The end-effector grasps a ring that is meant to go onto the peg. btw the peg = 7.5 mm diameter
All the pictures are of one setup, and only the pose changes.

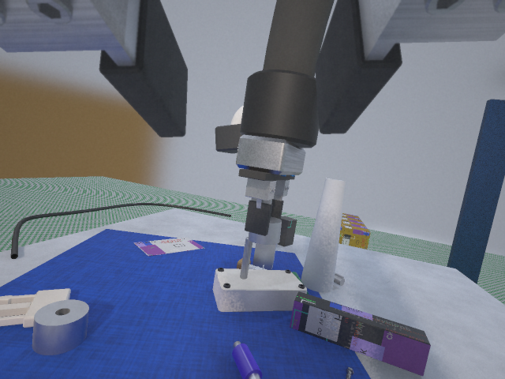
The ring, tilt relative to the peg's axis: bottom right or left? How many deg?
4 degrees right

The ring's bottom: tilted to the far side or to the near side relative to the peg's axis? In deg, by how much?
0 degrees

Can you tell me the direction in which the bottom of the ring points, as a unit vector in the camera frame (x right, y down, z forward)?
[-0.09, 0.99, 0.11]

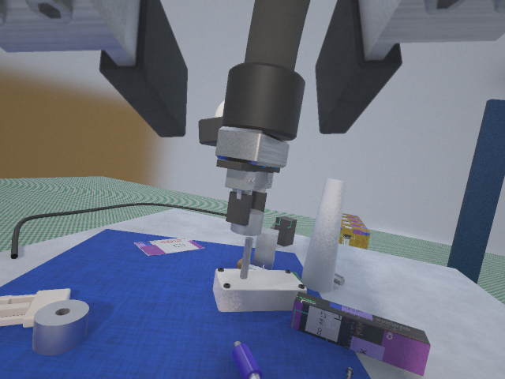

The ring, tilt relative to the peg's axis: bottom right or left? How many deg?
0 degrees

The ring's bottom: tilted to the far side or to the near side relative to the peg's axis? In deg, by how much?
0 degrees

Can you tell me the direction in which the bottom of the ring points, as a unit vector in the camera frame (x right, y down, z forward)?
[-0.15, 0.98, 0.11]

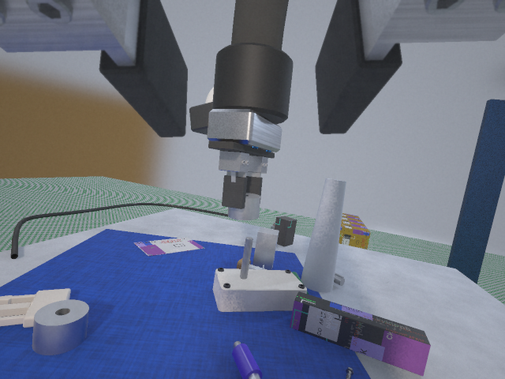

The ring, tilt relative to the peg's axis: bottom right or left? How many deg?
6 degrees right

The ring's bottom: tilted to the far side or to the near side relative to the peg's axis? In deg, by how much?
3 degrees to the far side

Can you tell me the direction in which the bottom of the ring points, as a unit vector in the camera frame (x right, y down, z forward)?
[-0.05, 0.99, 0.16]

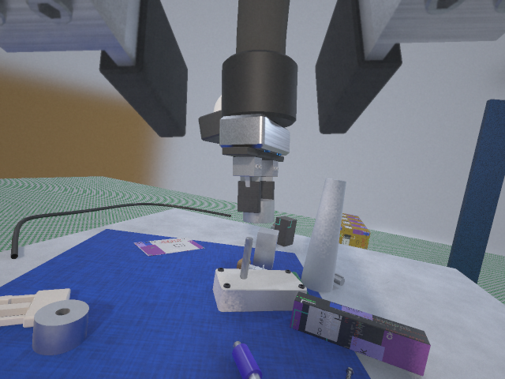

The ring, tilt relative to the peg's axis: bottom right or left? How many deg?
8 degrees right

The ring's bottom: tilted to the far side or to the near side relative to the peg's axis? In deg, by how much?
3 degrees to the near side

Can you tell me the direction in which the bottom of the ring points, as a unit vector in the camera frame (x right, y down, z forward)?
[-0.02, 1.00, 0.05]

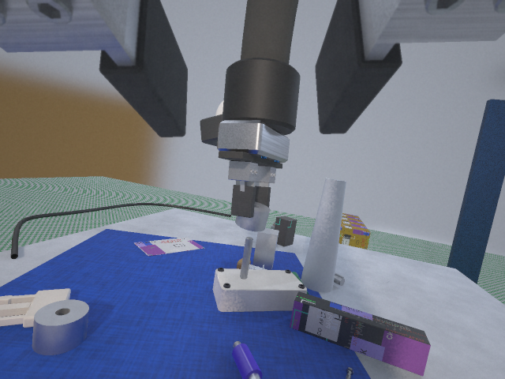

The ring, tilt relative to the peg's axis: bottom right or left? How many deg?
6 degrees left

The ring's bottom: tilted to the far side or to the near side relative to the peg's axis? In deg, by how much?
7 degrees to the far side

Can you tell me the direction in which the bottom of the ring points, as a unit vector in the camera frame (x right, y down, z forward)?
[-0.25, 0.94, 0.22]

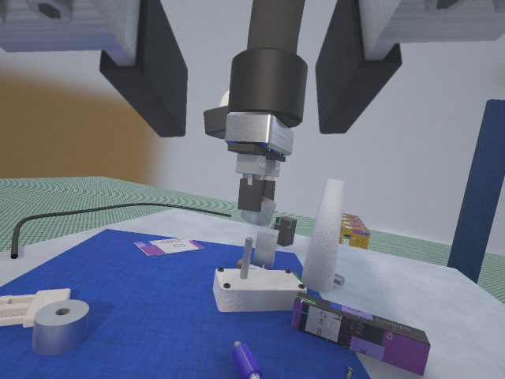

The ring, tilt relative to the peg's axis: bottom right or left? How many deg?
9 degrees left

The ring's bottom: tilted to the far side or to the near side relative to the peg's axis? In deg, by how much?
8 degrees to the far side

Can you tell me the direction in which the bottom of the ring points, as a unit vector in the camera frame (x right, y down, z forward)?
[-0.30, 0.92, 0.24]

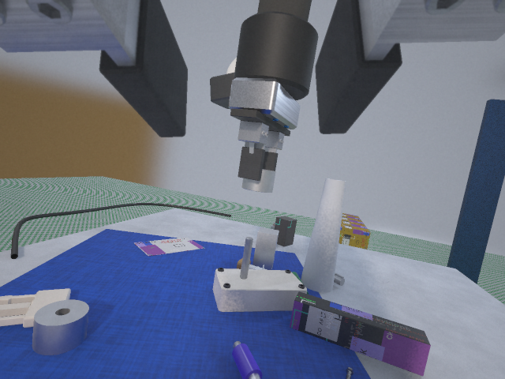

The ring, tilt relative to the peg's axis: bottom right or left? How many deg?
0 degrees

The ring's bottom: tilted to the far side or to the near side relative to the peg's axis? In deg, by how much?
0 degrees

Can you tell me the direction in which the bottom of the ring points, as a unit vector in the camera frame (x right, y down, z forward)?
[-0.15, 0.98, 0.11]

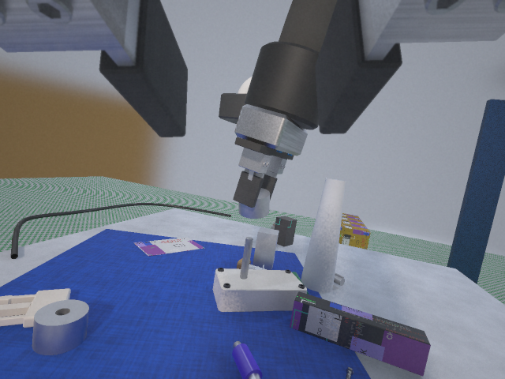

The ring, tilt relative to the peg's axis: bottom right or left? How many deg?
7 degrees right

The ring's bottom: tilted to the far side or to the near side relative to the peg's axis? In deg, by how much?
16 degrees to the far side

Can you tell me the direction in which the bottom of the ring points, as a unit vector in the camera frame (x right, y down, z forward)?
[-0.02, 0.93, 0.37]
